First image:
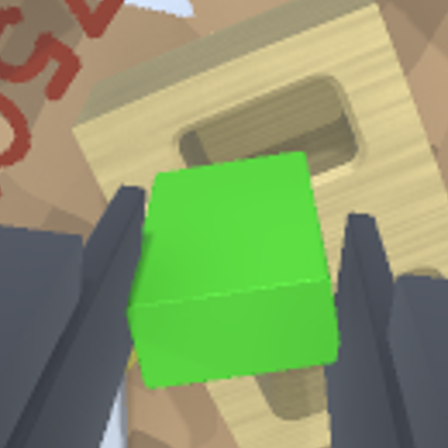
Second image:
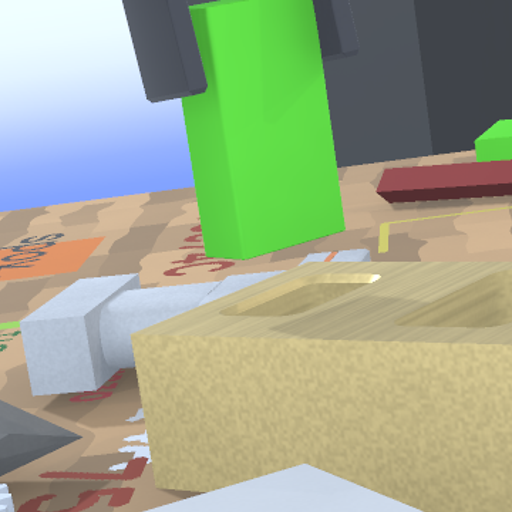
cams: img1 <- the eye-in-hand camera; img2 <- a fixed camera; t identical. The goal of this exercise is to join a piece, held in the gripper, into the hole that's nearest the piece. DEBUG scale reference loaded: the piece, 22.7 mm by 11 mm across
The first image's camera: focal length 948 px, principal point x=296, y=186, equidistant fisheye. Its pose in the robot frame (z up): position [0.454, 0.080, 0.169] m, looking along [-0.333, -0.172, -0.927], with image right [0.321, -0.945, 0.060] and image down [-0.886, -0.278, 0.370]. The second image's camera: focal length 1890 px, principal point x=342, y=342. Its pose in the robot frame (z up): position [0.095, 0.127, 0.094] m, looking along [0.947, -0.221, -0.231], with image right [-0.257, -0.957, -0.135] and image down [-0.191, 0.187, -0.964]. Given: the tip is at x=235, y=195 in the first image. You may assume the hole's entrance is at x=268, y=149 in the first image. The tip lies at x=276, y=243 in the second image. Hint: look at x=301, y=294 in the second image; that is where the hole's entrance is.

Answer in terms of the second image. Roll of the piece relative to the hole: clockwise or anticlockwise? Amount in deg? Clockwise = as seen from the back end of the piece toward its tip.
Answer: 14° clockwise

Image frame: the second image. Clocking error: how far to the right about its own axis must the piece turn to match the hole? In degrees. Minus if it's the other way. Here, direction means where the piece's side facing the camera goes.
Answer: 14

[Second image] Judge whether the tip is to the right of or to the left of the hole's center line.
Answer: Left

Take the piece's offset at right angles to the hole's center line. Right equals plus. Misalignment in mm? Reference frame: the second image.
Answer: -3 mm

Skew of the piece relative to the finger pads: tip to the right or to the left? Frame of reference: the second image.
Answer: Left

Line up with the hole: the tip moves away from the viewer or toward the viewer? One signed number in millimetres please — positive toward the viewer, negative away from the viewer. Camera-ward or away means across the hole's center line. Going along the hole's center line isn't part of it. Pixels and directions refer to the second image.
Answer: -6

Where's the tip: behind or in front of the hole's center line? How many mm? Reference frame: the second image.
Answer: 6 mm in front

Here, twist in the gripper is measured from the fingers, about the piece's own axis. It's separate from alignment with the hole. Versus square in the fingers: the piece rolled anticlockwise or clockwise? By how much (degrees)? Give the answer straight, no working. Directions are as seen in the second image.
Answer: 16° anticlockwise

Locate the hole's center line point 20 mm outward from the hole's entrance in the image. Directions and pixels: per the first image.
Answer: x=273, y=198

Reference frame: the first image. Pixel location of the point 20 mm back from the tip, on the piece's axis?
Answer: x=234, y=253

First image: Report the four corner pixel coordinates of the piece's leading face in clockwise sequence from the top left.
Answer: x=153, y=173, x=305, y=149, x=315, y=217, x=167, y=239

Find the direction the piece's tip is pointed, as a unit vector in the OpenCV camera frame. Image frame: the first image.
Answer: [-0.06, -0.37, 0.93]

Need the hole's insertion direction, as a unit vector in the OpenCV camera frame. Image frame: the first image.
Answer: [-0.06, -0.37, 0.93]

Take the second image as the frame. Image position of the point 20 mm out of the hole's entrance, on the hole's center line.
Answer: x=284, y=180

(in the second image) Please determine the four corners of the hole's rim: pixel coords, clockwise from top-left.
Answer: x=219, y=313, x=310, y=275, x=379, y=275, x=291, y=314

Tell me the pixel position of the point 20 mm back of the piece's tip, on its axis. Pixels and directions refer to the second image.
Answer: x=259, y=125

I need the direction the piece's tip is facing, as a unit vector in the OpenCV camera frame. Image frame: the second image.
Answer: [0.14, 0.96, 0.23]

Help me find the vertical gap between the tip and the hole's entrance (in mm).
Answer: 10

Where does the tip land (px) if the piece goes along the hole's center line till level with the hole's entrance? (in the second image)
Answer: x=285, y=303

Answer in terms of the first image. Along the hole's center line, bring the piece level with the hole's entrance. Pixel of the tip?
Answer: x=235, y=170
